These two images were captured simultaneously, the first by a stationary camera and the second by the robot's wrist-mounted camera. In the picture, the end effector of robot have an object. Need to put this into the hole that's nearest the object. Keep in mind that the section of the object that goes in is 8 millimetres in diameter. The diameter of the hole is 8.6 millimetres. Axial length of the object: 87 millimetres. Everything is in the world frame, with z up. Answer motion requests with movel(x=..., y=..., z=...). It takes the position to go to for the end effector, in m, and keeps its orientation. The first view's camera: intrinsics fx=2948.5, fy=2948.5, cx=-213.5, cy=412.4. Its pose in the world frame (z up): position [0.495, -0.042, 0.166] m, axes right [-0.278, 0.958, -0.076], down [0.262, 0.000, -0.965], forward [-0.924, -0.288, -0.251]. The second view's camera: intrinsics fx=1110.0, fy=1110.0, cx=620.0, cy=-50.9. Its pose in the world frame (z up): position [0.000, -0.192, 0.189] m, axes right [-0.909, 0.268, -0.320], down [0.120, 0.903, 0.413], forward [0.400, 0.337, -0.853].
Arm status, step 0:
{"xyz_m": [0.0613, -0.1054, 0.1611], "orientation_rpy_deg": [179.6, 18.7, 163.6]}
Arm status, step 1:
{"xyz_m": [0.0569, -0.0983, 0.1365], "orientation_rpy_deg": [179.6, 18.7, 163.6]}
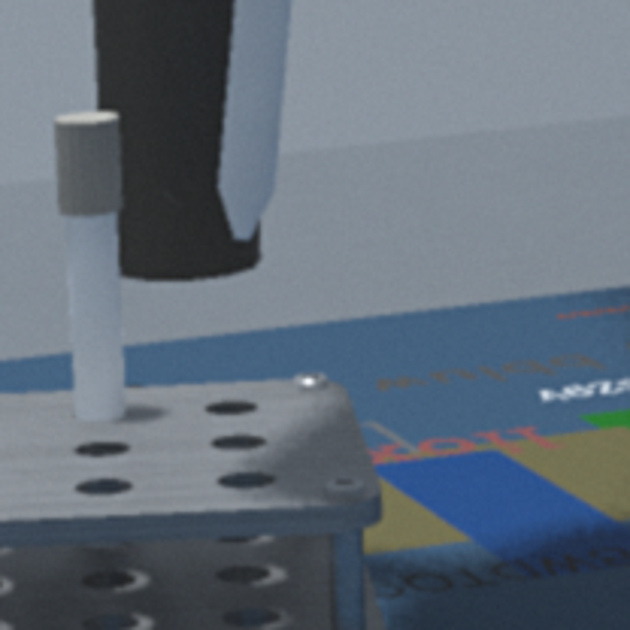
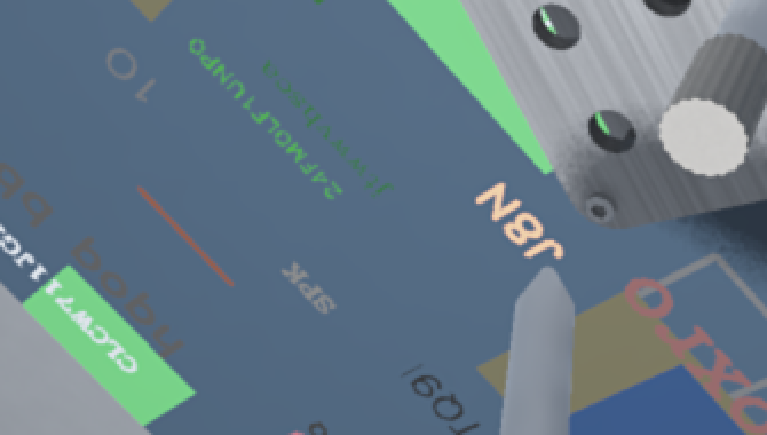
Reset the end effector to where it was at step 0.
movel(x=0.0613, y=-0.1054, z=0.1611)
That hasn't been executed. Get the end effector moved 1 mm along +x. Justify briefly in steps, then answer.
Now at [0.0569, -0.0983, 0.1365]
Move by [0.0010, 0.0000, 0.0000]
x: 0.0569 + 0.0010 = 0.0579
y: -0.0983 + 0.0000 = -0.0983
z: 0.1365 + 0.0000 = 0.1365
Answer: movel(x=0.0579, y=-0.0983, z=0.1365)
